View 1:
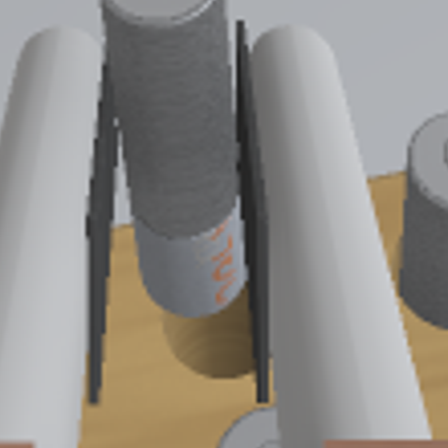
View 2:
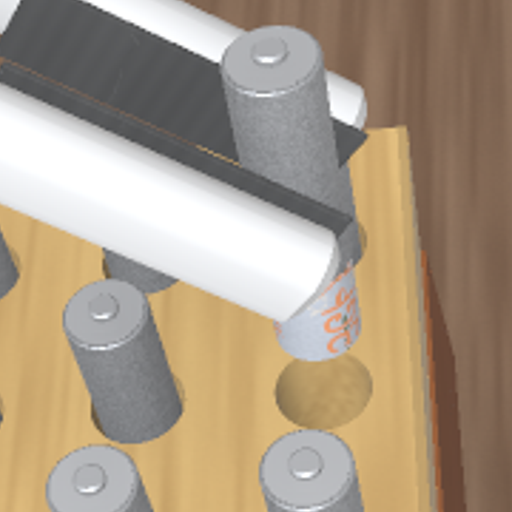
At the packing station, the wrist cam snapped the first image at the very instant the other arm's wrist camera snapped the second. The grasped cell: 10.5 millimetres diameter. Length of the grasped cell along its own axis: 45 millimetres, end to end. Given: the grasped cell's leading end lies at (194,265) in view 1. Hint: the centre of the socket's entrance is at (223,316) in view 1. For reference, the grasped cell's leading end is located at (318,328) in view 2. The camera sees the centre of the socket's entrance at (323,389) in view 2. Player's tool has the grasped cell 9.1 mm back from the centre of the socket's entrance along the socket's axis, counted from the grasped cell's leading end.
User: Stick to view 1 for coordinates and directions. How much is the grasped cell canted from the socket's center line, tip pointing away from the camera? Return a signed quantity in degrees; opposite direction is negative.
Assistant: -0.1

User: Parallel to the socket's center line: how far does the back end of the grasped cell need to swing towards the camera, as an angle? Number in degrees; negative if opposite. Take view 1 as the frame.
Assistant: 0.1

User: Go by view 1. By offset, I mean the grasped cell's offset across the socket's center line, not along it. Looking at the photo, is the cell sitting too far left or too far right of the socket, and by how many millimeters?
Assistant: Too far left, 3 mm

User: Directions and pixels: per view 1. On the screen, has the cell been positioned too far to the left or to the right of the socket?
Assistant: It has been positioned too far to the left.

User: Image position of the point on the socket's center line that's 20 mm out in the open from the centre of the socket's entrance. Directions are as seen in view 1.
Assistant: (218,200)

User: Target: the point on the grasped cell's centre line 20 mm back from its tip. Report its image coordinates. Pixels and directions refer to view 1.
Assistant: (179,142)

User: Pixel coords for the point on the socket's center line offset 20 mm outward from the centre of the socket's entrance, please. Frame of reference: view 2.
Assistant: (303,290)

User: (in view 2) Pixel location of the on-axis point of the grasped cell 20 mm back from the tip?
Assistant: (299,217)

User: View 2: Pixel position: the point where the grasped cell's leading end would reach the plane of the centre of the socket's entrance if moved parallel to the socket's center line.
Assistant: (327,371)

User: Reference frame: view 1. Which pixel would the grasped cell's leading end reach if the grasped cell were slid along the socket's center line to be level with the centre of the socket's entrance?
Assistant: (196,316)

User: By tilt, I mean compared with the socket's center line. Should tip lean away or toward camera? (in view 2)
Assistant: away
